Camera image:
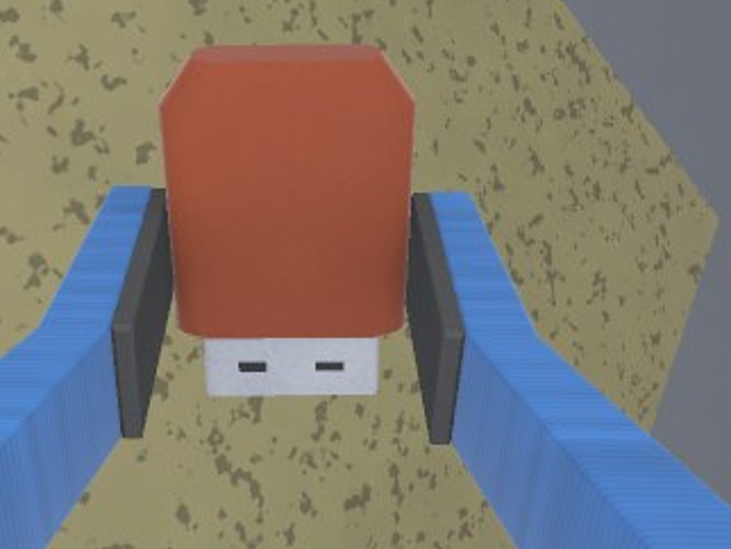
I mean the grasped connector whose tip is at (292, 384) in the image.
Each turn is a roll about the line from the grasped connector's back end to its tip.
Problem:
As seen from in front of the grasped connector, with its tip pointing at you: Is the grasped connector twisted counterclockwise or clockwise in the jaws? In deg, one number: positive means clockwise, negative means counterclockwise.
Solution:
0.0
